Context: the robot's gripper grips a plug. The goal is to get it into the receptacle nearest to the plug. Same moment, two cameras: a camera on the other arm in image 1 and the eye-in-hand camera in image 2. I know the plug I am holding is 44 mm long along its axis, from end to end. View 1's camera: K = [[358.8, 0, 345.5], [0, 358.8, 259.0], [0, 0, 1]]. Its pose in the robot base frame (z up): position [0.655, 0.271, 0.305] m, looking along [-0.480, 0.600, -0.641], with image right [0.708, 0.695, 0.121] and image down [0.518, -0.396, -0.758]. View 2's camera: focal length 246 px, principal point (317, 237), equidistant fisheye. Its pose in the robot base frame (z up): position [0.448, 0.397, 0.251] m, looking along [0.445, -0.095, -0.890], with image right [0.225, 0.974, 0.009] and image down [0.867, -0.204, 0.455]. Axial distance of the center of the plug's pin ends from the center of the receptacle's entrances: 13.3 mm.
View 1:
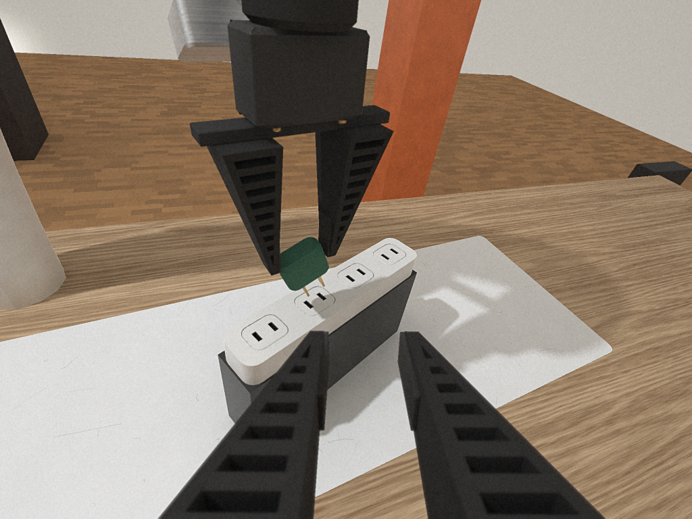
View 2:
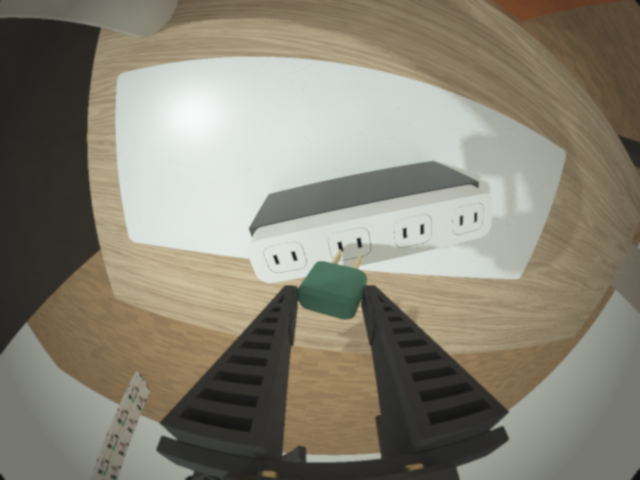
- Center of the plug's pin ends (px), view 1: (314, 288)
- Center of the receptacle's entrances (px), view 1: (315, 300)
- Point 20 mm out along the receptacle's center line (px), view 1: (316, 280)
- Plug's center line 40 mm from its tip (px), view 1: (298, 256)
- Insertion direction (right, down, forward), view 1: [-0.12, 0.76, 0.64]
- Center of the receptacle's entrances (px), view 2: (349, 244)
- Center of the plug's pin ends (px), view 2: (350, 256)
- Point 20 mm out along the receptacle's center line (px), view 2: (354, 261)
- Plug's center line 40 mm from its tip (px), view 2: (327, 300)
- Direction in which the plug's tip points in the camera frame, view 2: [0.38, -0.48, 0.79]
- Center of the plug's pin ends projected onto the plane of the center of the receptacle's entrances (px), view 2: (347, 245)
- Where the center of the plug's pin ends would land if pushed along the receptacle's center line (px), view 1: (313, 301)
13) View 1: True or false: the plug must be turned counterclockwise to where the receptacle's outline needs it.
True
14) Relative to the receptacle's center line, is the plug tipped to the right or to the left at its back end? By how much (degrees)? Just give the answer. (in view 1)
Left, 17 degrees
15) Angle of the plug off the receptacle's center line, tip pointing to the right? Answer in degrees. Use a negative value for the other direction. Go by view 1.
17
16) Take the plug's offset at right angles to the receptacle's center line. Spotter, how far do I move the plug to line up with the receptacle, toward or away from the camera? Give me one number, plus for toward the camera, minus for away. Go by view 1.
-1.2 mm
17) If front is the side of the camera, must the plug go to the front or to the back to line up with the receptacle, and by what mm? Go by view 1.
To the back, 1.2 mm.
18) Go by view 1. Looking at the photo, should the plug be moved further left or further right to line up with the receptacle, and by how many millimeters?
Further right, 1.1 mm
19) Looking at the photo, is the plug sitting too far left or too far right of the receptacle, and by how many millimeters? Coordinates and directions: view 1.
Too far left, 1.1 mm
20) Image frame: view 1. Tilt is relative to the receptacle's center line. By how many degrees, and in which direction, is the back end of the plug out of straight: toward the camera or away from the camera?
16°, toward the camera
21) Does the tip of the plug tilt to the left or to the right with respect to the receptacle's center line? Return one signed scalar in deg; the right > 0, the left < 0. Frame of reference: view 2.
23
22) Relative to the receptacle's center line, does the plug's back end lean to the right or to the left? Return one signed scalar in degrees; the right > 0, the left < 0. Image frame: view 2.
-23
